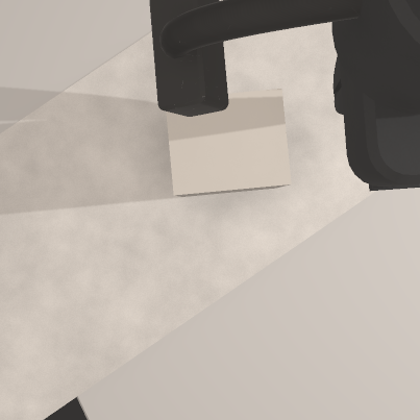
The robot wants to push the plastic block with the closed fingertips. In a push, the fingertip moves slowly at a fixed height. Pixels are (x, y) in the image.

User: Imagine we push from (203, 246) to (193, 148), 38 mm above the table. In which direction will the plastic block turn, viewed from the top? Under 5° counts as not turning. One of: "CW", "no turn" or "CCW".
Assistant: CW
